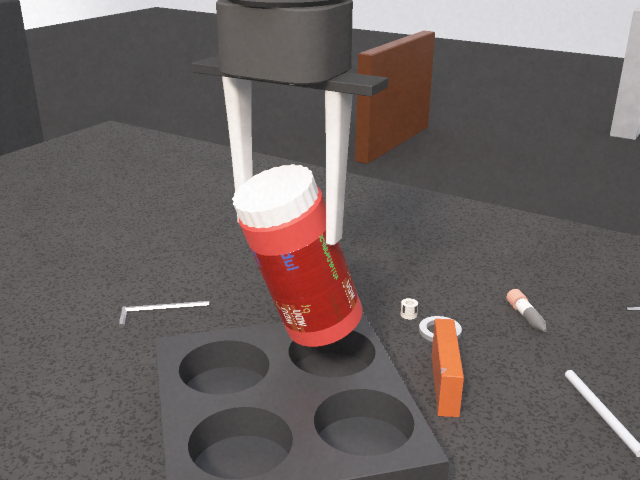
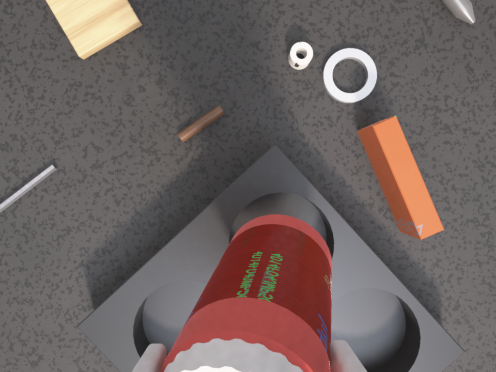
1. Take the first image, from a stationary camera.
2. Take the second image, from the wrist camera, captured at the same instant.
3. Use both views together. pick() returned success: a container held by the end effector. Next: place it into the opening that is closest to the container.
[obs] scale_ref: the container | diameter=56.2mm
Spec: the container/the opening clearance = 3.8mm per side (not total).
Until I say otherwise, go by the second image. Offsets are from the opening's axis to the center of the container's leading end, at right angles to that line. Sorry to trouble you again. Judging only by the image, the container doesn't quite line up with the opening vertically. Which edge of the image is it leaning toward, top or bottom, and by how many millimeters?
Bottom, 4 mm

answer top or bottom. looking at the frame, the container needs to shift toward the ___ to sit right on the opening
top

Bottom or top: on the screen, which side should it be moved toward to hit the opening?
top

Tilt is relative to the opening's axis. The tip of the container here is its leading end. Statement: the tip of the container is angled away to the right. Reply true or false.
true

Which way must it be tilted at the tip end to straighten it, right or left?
left

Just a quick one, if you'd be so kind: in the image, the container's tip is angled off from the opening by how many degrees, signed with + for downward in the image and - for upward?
-15.1°

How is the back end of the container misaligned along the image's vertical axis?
Tilted down

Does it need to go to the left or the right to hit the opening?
right
